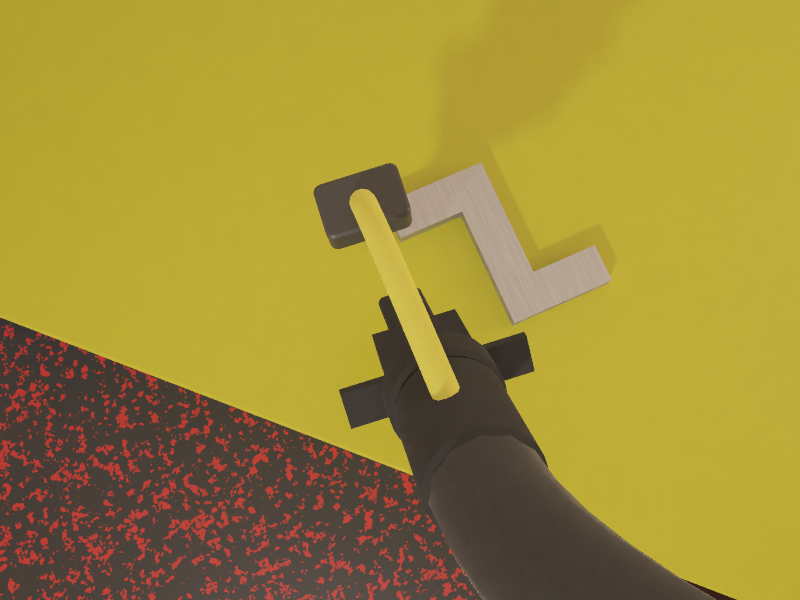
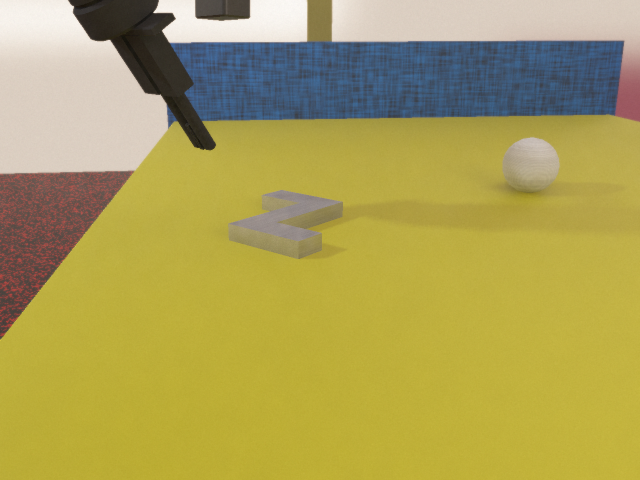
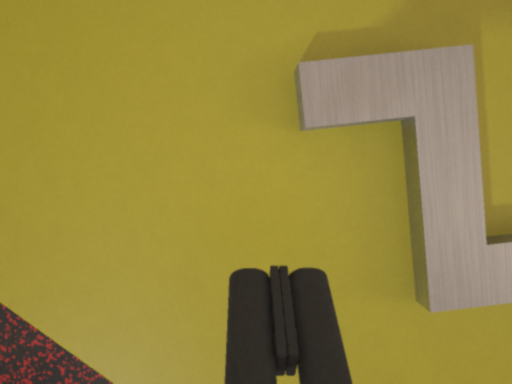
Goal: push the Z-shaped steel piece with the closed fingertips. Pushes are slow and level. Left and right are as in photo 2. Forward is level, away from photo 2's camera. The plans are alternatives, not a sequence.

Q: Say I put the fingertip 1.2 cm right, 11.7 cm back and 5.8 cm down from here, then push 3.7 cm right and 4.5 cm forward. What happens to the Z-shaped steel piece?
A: It slides along with almost no turn.

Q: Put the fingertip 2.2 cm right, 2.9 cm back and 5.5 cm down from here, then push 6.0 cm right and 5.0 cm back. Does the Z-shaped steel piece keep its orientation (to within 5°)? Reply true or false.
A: false

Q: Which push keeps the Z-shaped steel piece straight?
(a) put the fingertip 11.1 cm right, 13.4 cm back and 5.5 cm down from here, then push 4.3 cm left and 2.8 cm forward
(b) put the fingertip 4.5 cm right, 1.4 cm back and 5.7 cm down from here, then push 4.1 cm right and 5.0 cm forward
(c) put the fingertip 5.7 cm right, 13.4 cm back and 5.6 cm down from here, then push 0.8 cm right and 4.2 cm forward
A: (c)
